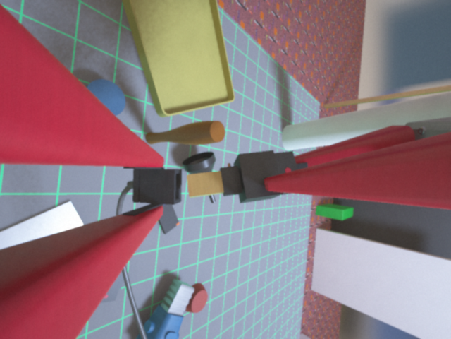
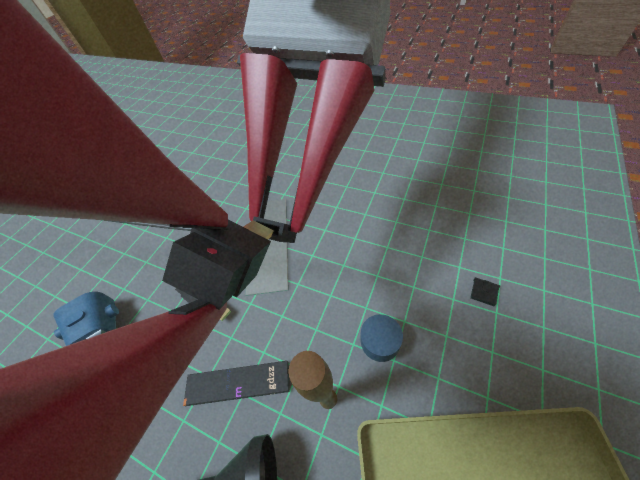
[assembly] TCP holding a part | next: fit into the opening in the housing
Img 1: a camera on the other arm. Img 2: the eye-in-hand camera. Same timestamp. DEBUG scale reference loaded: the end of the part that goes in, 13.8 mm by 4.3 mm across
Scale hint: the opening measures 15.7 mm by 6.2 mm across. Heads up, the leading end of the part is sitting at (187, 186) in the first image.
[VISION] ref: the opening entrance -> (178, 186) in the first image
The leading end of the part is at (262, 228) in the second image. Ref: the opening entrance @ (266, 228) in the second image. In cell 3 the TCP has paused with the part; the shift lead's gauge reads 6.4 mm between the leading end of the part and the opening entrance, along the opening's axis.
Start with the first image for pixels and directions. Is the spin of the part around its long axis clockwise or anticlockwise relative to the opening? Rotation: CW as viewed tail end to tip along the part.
clockwise
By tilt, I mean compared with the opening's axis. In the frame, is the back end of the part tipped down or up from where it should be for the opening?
up
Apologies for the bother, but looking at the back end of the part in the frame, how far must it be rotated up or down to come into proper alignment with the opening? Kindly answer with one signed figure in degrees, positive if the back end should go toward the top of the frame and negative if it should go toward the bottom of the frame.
-10°
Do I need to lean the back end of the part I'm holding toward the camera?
Yes.
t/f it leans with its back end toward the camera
false
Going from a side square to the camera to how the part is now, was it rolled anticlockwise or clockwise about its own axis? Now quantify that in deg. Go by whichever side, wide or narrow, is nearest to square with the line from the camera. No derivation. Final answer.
clockwise, 12°
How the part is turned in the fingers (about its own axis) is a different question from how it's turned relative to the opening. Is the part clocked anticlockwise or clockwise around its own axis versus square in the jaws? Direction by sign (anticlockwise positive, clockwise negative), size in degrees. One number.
-27
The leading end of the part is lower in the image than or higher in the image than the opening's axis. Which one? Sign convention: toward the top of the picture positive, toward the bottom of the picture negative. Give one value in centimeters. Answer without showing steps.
0.0
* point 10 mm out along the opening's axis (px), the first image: (193, 186)
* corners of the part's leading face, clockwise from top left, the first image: (186, 175), (187, 177), (189, 197), (188, 196)
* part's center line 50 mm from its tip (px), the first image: (264, 176)
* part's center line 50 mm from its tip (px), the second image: (221, 258)
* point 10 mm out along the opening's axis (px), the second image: (259, 227)
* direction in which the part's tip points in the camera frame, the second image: [0.18, -0.30, 0.94]
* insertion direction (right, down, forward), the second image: [0.25, 0.04, 0.97]
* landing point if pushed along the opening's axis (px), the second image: (266, 229)
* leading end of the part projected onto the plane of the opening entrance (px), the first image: (178, 186)
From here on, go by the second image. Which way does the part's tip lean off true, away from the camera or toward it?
Away
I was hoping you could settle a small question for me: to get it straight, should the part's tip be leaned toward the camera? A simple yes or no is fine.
Yes
